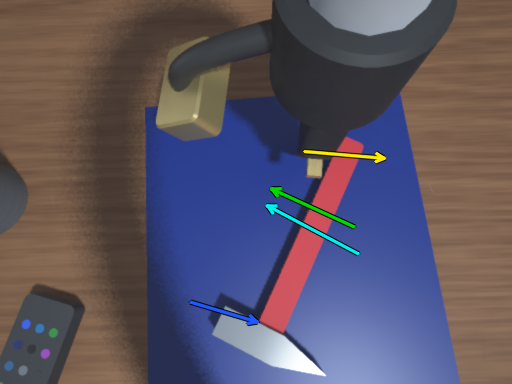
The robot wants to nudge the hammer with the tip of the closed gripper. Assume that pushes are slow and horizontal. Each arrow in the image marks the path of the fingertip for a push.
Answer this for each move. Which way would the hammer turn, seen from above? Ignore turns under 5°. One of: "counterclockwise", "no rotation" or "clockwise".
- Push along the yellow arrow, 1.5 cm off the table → clockwise
